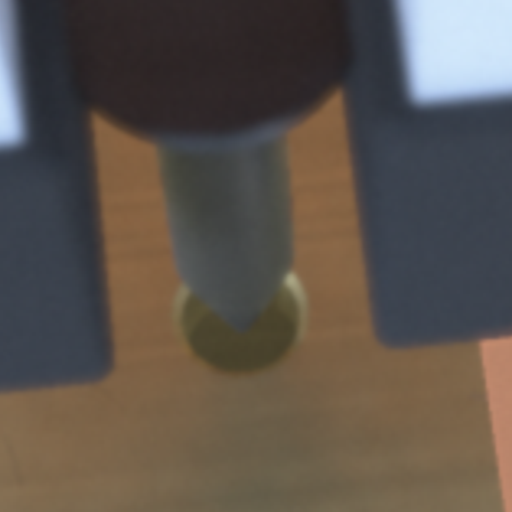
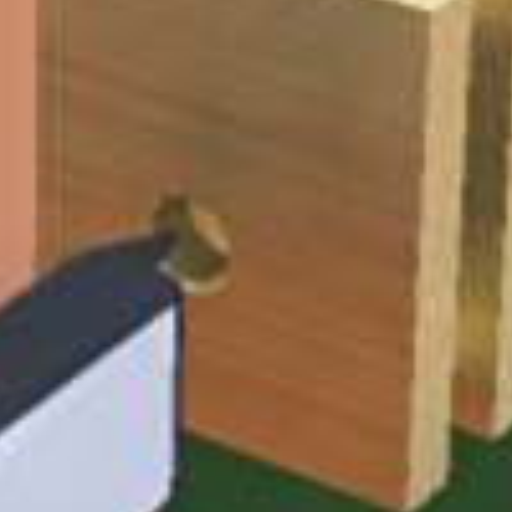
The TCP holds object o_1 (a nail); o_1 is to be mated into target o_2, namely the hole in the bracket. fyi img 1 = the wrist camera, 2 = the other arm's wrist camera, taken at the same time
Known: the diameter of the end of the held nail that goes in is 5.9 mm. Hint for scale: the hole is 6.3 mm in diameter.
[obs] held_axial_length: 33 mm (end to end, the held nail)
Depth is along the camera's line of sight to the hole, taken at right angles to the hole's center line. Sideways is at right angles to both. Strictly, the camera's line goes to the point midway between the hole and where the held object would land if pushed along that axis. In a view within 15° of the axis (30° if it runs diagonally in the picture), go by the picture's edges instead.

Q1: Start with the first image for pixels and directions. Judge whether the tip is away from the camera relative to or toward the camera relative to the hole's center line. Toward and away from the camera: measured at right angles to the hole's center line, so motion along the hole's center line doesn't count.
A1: toward
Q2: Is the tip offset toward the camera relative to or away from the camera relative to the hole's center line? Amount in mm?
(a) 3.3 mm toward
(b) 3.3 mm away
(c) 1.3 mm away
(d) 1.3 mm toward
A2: d
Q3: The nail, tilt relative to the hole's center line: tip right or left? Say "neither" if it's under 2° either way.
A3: neither
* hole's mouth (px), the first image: (240, 314)
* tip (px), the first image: (242, 324)
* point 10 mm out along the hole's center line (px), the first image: (231, 232)
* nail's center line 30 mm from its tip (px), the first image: (210, 36)
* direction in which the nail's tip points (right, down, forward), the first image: [-0.06, 0.38, 0.92]
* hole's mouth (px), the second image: (185, 243)
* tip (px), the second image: (171, 236)
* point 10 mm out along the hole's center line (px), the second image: (100, 306)
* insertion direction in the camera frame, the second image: [0.60, -0.33, 0.73]
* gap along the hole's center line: 1.7 mm
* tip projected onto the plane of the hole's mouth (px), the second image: (185, 226)
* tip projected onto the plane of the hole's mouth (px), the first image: (243, 337)
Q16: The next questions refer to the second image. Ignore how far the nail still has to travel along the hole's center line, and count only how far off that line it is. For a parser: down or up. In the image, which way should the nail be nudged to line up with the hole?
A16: down
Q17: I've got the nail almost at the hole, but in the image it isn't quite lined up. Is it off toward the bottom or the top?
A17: top
